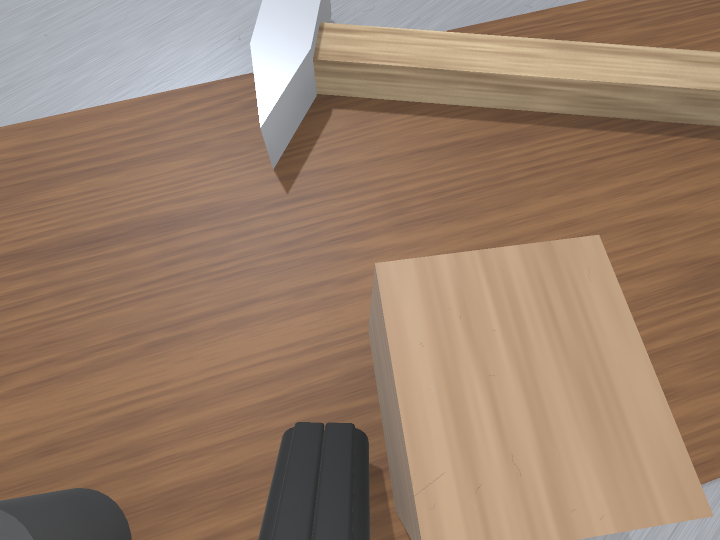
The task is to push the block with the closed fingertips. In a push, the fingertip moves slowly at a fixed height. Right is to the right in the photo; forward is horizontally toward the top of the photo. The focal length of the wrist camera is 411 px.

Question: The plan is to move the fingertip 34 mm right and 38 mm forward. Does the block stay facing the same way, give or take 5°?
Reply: No.
